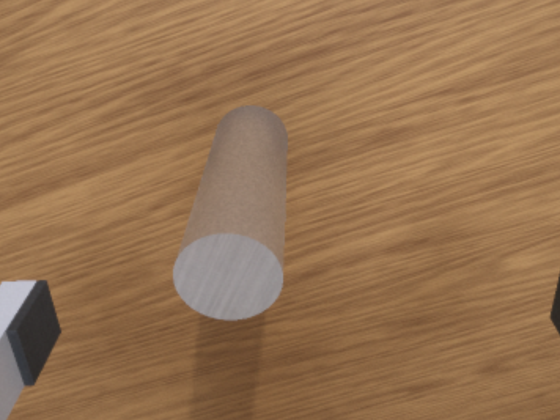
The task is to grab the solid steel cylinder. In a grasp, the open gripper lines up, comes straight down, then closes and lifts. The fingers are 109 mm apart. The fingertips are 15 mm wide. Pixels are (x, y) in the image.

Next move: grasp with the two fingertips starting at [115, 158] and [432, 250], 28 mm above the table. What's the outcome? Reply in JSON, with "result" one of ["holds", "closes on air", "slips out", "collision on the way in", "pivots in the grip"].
{"result": "holds"}
